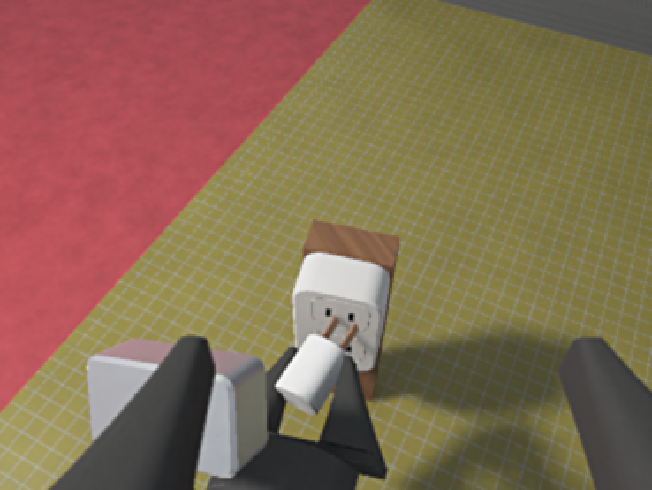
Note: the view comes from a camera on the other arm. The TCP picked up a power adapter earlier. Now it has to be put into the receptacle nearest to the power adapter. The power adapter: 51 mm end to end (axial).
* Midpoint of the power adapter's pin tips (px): [346, 321]
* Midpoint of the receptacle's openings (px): [339, 314]
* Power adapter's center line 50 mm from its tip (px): [296, 400]
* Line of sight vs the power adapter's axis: 68°
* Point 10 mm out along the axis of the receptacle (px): [335, 330]
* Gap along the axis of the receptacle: 2.4 mm
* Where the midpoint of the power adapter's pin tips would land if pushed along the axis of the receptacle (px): [347, 318]
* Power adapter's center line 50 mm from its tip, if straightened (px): [323, 406]
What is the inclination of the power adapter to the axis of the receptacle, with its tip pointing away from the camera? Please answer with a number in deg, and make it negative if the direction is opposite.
-9
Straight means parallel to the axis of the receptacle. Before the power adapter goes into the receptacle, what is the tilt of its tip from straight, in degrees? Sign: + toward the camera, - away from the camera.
+9°
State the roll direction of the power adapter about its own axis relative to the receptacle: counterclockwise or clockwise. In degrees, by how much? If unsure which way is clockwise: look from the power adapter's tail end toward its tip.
Hard to tell from this view: probably between 11° counterclockwise and 41° counterclockwise. A closer look or another angle would help.
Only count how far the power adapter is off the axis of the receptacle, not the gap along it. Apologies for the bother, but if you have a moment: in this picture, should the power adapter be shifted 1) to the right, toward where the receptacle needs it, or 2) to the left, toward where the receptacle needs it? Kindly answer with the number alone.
2
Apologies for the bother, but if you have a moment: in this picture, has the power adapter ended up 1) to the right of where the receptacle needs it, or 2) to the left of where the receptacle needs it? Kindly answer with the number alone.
1
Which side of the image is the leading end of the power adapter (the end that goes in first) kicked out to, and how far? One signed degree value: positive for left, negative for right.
-16°
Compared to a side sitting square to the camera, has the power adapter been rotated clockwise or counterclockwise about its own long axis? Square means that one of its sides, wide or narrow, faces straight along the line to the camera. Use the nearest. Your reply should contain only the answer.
Counterclockwise
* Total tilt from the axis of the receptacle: 19°
